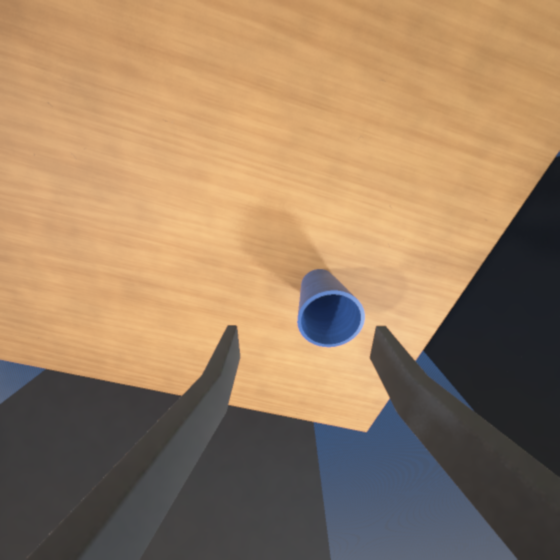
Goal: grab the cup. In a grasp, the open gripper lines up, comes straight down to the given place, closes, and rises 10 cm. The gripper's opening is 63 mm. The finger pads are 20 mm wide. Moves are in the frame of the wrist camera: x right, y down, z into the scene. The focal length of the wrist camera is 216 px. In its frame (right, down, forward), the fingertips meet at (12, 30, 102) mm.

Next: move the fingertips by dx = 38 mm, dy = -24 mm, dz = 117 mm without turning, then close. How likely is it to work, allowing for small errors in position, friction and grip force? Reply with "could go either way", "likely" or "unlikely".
could go either way

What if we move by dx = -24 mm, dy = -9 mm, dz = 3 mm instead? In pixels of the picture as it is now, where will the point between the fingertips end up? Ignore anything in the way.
(255, 322)

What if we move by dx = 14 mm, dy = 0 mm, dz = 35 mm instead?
(320, 325)

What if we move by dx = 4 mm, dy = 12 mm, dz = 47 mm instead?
(303, 339)

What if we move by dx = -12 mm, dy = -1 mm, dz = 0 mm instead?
(280, 341)

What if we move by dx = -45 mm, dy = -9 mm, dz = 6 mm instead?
(213, 322)

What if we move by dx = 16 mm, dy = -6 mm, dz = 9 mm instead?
(334, 326)

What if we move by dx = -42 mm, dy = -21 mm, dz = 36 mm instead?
(233, 293)

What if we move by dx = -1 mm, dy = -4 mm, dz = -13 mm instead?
(307, 343)
